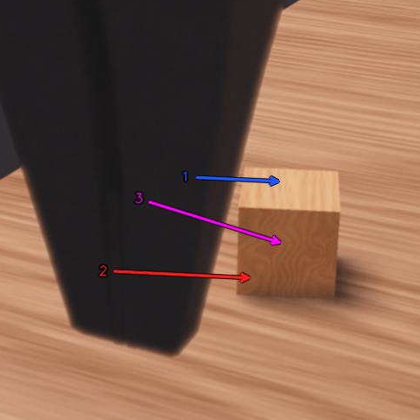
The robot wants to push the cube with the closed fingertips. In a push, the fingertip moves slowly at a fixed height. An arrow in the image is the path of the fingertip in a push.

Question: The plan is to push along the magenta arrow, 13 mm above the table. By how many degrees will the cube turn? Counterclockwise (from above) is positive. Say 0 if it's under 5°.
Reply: -25
